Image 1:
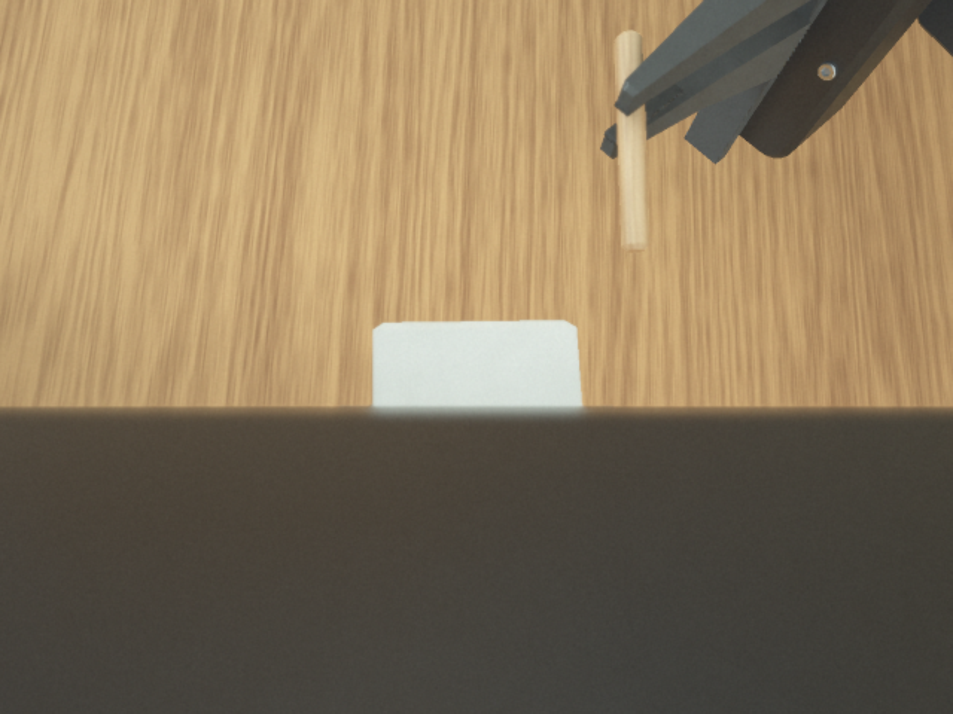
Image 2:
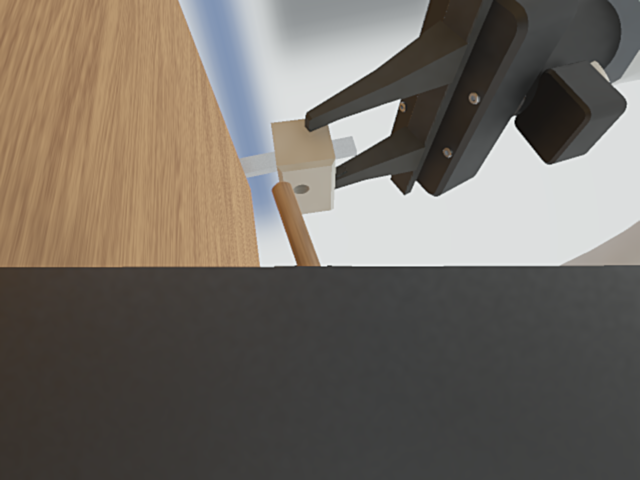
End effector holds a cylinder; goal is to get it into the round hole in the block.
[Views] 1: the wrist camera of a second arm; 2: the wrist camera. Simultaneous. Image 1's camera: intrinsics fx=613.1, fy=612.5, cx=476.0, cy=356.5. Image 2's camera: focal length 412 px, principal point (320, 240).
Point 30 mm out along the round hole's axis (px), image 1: (481, 197)
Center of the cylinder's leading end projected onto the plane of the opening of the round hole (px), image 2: (273, 131)
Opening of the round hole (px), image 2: (301, 189)
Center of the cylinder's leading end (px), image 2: (280, 185)
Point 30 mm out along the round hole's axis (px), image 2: (312, 257)
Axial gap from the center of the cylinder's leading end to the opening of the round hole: 21.1 mm
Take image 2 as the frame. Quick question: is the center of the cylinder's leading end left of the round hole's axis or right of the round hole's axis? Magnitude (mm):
Left, 6.9 mm
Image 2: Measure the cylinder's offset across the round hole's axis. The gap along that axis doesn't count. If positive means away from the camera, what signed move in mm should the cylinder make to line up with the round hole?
+34.8 mm
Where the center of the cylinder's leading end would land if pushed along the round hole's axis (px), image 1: (644, 342)
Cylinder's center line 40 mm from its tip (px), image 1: (629, 73)
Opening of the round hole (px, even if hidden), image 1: (487, 337)
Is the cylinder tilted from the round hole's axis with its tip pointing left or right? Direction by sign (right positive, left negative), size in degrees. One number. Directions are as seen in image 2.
-10
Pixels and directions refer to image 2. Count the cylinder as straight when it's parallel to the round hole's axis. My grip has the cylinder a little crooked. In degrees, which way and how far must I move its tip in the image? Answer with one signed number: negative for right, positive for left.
-10°
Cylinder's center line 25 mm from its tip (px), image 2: (306, 257)
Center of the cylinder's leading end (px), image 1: (635, 250)
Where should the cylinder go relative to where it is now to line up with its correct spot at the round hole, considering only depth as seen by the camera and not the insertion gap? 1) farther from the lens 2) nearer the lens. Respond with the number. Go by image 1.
2
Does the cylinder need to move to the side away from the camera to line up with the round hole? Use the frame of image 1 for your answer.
No
